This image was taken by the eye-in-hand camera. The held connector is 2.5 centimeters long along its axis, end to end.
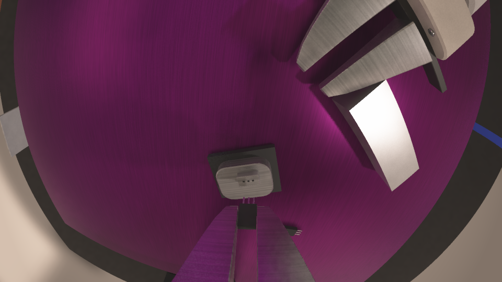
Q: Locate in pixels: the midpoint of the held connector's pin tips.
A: [248, 197]

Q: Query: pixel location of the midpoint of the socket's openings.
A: [248, 181]

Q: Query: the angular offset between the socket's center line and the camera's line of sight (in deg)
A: 38°

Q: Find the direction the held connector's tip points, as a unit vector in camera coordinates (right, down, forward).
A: [0.04, -0.54, 0.84]

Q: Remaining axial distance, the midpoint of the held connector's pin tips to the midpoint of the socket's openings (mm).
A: 13.0 mm

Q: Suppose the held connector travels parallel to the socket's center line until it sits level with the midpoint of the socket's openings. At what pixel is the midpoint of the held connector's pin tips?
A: [250, 186]

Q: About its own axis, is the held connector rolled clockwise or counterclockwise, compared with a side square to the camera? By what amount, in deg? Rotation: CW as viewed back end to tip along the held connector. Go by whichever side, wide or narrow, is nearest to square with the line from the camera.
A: Can't tell exactly from this view: somewhere between 11° clockwise and 17° counterclockwise. I'd look again from closer, or from another side.

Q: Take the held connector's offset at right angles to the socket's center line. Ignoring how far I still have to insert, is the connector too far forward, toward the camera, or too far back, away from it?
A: It's too far back.

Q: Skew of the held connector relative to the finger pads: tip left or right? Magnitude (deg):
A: Right, 2°

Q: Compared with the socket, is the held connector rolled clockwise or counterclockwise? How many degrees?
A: Unclear from this view: somewhere between 32° clockwise and 4° clockwise. I'd look again from closer, or from another side.

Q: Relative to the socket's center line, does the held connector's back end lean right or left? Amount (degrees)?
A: Right, 1°

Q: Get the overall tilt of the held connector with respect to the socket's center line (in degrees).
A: 8°
